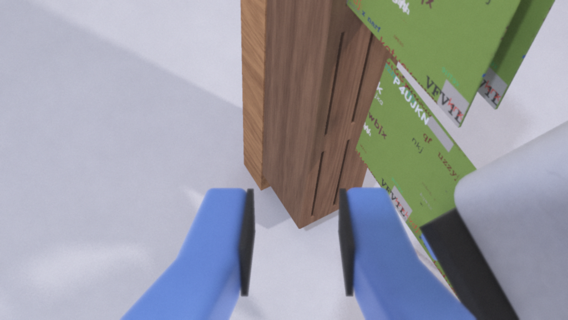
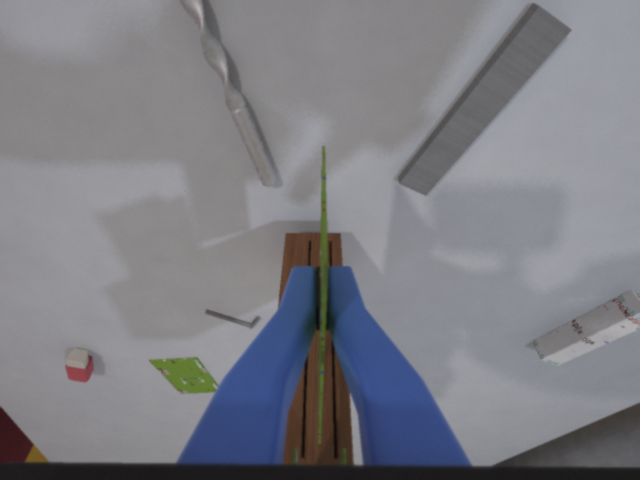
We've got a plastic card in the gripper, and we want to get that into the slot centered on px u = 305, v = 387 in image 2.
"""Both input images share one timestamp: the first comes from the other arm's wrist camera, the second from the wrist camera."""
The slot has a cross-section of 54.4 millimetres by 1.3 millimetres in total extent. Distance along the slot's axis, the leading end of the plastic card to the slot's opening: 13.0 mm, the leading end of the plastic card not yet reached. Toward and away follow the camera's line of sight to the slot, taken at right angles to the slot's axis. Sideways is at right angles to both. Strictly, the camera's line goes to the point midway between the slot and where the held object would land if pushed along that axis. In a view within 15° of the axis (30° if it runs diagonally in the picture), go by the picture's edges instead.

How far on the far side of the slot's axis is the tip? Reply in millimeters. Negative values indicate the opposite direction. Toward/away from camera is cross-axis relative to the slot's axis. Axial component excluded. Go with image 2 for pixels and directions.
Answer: -0.4

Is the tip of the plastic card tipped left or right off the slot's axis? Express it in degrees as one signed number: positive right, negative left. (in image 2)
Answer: -1

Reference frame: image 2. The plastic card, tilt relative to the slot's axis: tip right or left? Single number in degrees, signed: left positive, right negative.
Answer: 1

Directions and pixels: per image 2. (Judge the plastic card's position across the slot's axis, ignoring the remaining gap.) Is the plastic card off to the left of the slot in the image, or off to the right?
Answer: It's off to the right.

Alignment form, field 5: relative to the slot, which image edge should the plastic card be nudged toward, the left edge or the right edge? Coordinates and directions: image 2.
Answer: Left edge

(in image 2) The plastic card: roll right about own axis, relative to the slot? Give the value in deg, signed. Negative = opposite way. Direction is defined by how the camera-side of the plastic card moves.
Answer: 0

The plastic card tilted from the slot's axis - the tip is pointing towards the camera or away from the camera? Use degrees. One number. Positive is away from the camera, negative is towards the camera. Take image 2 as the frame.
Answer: -5

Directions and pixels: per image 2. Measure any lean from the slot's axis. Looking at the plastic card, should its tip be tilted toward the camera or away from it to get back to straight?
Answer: away

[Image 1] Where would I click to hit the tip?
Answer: [370, 108]

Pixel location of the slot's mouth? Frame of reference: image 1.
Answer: [363, 77]

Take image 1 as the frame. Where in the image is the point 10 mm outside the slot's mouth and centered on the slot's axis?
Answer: [379, 96]

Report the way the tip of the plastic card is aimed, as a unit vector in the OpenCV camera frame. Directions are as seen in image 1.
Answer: [-0.49, -0.78, 0.40]

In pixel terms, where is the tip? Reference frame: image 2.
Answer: [319, 373]

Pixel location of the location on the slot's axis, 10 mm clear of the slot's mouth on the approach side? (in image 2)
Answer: [304, 376]

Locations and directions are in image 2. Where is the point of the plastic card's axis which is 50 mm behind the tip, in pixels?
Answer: [321, 289]

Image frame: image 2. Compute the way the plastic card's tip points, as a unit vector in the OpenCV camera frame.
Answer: [0.00, 0.76, 0.65]

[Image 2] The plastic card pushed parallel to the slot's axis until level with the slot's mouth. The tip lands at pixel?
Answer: [319, 387]

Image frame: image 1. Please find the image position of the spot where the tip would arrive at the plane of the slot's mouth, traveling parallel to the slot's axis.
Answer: [349, 83]
